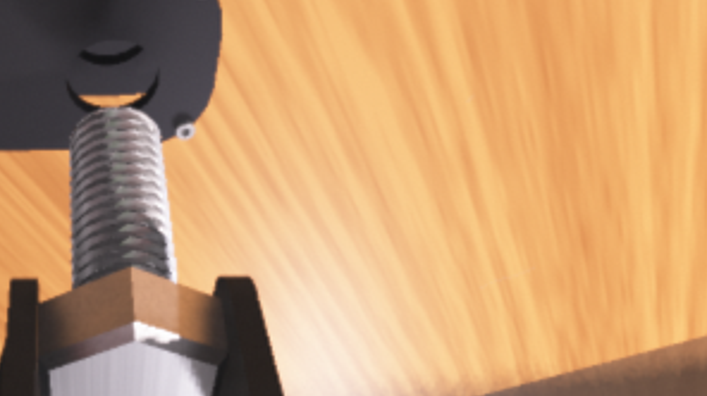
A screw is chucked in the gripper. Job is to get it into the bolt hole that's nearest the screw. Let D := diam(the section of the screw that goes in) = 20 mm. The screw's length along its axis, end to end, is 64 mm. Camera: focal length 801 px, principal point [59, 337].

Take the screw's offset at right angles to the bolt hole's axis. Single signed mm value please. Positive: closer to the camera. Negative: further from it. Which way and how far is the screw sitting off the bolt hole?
-5.1

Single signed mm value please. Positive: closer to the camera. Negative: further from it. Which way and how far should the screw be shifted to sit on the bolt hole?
5.1

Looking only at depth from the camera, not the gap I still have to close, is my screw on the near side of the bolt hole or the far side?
It's on the far side.
